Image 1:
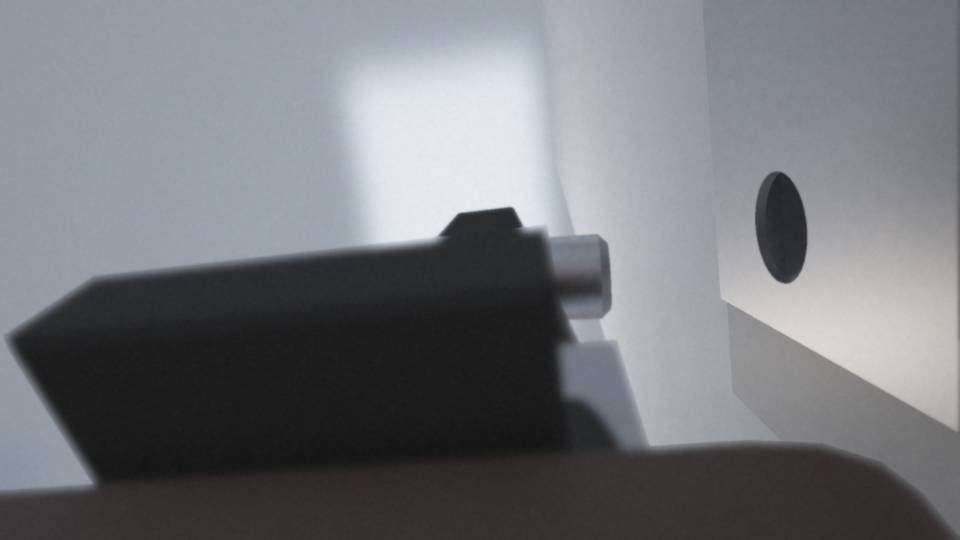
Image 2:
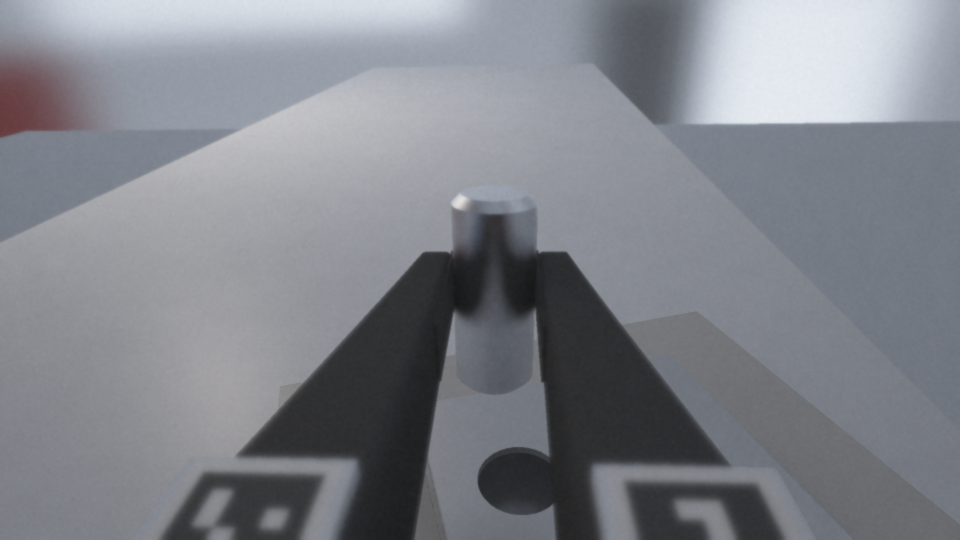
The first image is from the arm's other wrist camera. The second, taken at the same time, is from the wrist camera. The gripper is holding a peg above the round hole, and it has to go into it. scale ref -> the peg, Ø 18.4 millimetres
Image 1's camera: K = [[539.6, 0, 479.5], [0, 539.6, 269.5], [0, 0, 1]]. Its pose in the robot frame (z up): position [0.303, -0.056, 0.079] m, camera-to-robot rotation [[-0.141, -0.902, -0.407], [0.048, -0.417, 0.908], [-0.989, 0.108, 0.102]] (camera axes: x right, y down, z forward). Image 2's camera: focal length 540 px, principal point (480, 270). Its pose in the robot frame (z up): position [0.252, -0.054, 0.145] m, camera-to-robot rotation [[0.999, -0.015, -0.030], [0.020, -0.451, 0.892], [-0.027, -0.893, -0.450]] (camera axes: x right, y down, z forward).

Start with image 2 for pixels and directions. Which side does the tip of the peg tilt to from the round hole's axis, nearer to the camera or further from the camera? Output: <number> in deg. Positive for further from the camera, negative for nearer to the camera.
-5.3
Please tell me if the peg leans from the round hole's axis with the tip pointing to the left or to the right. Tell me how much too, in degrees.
Left, 0.8°
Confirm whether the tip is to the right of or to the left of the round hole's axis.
Left
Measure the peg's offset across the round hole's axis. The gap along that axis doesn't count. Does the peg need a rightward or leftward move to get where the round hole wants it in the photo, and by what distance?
Rightward, 6 mm
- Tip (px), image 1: (609, 275)
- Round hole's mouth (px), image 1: (778, 227)
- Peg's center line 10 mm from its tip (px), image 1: (562, 278)
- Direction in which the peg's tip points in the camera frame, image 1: [0.98, -0.05, -0.18]
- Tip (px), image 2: (494, 377)
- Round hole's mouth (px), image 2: (520, 478)
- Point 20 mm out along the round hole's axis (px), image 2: (520, 421)
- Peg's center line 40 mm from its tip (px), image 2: (494, 216)
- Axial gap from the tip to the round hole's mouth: 35 mm
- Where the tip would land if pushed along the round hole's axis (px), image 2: (496, 480)
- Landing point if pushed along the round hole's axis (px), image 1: (777, 258)
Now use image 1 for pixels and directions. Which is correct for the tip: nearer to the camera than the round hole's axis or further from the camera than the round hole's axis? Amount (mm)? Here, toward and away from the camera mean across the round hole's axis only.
Further, 2 mm
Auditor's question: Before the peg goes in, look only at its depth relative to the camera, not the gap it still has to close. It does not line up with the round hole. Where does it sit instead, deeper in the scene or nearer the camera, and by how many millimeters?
Deeper in the scene, 2 mm
